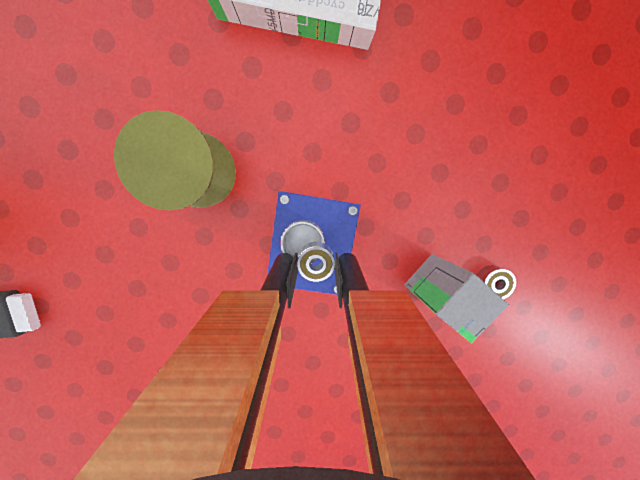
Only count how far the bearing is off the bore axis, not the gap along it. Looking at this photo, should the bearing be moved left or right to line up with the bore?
It should be moved left.
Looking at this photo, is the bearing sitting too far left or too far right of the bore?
It's sitting too far right.
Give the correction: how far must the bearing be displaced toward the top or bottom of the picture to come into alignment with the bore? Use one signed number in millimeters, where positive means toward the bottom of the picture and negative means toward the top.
-10.3 mm
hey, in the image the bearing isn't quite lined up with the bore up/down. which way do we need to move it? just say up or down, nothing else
up
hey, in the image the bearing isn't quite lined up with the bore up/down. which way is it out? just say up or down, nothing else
down
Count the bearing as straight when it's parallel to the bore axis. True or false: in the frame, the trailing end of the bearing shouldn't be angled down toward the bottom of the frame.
True
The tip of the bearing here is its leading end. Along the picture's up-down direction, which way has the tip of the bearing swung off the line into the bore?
Upward
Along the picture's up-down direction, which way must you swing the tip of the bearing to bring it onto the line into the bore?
Downward
